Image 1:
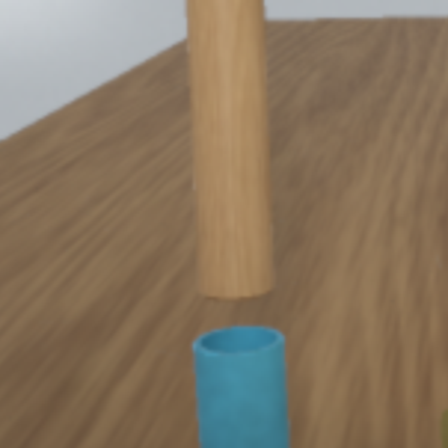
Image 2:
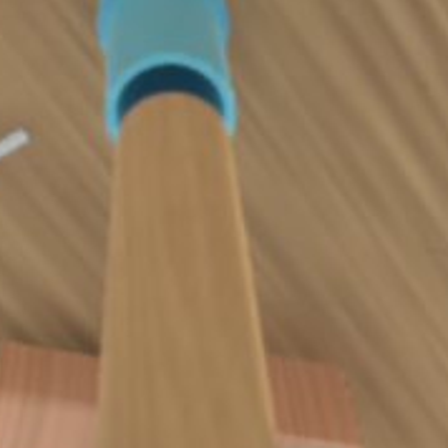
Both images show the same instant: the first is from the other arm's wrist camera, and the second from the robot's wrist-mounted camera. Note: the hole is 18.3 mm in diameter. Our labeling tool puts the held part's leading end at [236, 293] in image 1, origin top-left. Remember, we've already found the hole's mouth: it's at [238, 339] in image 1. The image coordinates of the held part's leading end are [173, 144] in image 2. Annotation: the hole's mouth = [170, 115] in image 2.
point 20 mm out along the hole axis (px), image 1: [234, 259]
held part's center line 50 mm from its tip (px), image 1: [228, 84]
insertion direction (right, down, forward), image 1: [0.02, 0.98, 0.21]
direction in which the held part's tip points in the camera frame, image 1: [0.01, 0.99, 0.16]
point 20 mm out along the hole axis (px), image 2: [174, 167]
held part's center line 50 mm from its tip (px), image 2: [180, 300]
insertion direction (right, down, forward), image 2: [-0.14, -0.51, 0.85]
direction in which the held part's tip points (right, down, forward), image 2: [-0.13, -0.48, 0.87]
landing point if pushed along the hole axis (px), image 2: [170, 114]
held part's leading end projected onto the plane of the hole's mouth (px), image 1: [239, 339]
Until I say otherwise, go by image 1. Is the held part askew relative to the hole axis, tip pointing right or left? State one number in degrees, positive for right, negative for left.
-1.1
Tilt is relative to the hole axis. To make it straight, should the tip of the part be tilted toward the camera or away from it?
The tip should be tilted 2.5° away from the camera.
